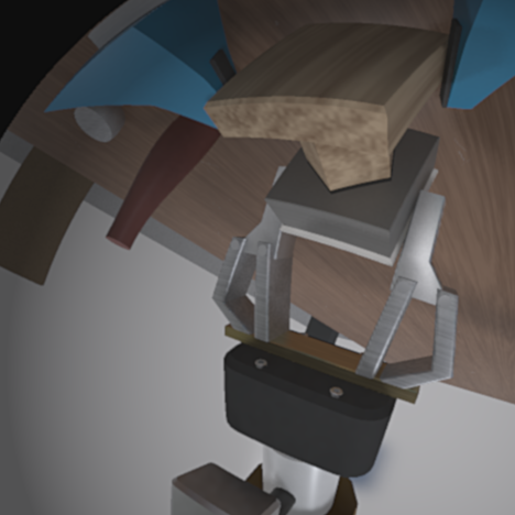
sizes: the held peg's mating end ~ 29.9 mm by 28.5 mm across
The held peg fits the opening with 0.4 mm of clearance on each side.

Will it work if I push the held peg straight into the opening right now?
Yes. It's lined up and straight, so slide it straight in.
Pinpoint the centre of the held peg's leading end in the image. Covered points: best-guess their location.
(353, 158)
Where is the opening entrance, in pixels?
(353, 159)
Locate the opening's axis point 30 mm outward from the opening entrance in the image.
(341, 88)
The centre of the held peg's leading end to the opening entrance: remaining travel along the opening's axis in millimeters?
0.7 mm
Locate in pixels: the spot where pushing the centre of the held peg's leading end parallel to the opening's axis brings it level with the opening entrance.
(353, 159)
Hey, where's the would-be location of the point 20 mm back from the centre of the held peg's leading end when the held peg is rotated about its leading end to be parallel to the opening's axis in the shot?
(345, 114)
